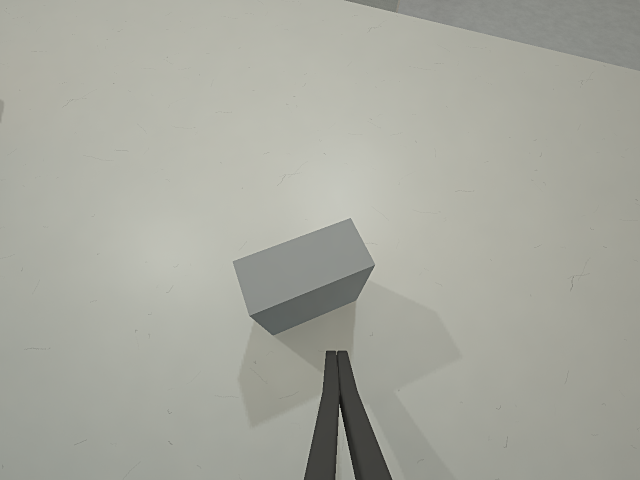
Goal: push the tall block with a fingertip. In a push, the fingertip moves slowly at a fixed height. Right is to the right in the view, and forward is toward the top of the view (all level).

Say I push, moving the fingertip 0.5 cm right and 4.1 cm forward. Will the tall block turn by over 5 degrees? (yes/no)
yes
